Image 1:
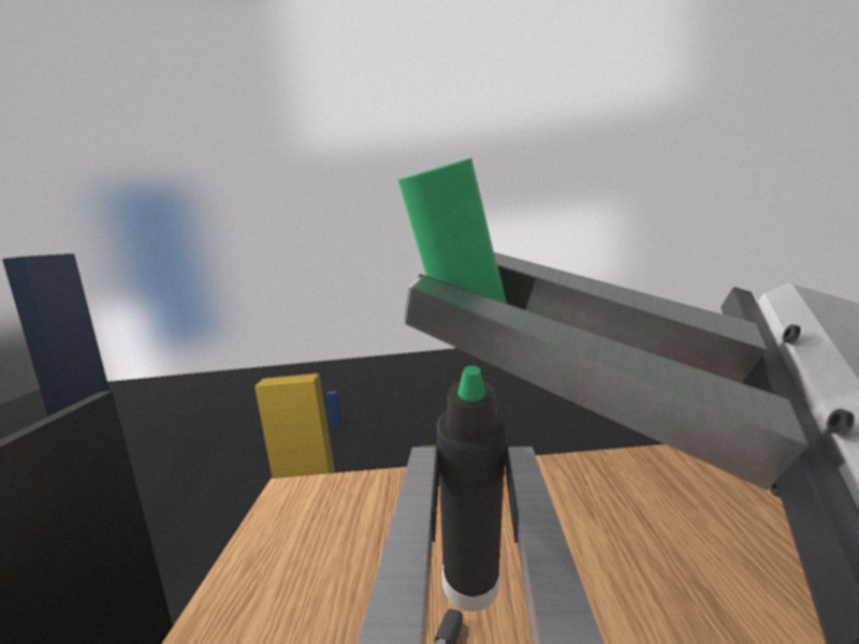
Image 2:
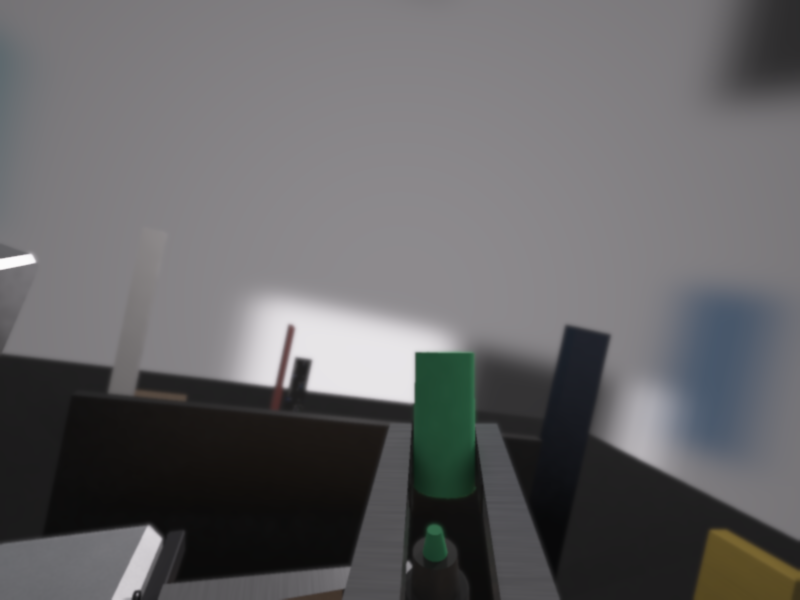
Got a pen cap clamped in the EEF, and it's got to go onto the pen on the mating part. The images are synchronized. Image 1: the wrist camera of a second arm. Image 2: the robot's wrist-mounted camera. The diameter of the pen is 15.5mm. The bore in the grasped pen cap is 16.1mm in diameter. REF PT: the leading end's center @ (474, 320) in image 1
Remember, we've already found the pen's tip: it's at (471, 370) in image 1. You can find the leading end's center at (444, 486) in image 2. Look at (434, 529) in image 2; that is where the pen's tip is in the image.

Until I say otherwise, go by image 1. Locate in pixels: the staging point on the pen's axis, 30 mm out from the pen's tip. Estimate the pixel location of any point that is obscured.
(472, 271)

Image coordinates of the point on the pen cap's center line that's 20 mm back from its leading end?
(456, 251)

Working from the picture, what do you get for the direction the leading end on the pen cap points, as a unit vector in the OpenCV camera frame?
[0.27, 0.90, 0.33]

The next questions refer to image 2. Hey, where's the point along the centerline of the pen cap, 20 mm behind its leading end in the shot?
(444, 420)

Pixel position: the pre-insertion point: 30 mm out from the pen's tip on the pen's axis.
(433, 440)

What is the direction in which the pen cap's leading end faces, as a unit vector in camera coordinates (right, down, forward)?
[-0.01, 0.99, -0.10]

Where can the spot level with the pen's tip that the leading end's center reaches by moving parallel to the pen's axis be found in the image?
(444, 529)

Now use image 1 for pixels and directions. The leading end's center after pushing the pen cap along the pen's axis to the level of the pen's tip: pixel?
(474, 364)

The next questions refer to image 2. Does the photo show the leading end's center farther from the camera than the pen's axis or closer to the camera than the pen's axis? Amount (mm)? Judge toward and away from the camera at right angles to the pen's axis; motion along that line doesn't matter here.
0.3 mm farther

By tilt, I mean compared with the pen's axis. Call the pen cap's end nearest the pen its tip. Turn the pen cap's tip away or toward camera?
away

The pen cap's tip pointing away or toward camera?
toward

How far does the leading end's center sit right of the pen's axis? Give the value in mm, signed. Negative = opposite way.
3.0

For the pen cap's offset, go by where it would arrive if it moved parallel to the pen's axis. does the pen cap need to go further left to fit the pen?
yes

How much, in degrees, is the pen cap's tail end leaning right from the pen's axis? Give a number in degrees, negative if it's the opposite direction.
0.8

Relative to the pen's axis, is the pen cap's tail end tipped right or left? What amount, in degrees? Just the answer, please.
0.8° right

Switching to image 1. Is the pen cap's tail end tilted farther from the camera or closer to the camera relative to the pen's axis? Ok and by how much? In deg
5.7° farther

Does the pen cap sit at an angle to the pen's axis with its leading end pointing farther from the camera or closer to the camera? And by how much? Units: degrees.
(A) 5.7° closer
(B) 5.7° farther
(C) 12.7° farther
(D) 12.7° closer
A
